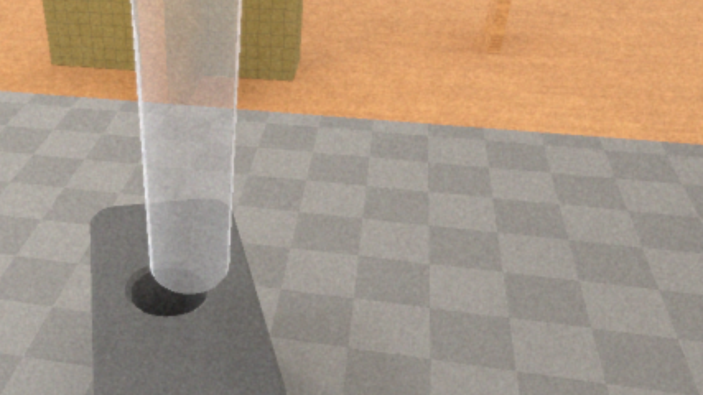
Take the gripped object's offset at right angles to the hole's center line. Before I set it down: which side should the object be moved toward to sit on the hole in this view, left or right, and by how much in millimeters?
Left, 8 millimeters
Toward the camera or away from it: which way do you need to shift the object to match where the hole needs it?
Away
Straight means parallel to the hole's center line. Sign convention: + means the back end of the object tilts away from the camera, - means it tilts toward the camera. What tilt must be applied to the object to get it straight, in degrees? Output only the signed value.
+12
